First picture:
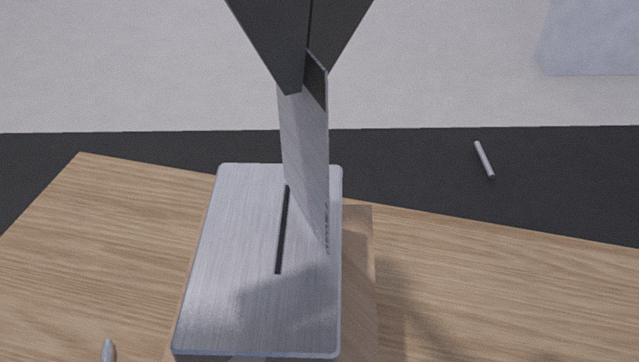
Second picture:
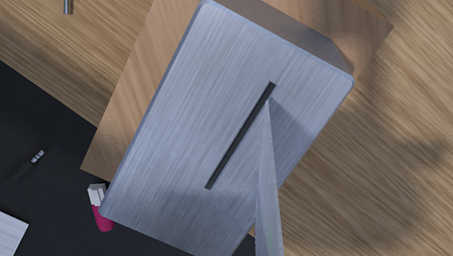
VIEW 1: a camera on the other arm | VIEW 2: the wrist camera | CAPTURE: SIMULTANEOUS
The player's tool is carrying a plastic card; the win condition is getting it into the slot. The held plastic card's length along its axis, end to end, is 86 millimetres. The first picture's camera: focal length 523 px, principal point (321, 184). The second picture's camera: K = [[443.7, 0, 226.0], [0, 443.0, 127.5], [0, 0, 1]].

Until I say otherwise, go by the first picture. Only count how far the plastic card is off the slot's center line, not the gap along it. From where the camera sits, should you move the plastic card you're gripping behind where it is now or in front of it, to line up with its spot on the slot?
Behind
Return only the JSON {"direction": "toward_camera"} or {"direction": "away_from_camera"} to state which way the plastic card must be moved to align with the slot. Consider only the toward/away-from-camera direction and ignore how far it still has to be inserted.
{"direction": "away_from_camera"}
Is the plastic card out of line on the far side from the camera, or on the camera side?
On the camera side, 1.9 mm.
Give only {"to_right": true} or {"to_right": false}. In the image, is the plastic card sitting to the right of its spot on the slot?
{"to_right": true}
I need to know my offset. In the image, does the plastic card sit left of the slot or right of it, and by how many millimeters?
Right of it, 10.6 mm
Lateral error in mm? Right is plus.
10.6 mm
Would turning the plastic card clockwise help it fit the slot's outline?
Yes.
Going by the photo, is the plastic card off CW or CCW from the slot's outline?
It's off 25° CCW.
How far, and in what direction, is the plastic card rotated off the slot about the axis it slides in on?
25 degrees counterclockwise
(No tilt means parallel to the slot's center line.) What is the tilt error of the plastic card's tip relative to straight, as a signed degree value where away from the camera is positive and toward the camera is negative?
-2°
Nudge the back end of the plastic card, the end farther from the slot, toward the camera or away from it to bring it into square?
Toward the camera
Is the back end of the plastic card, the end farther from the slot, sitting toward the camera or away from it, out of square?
Away from it
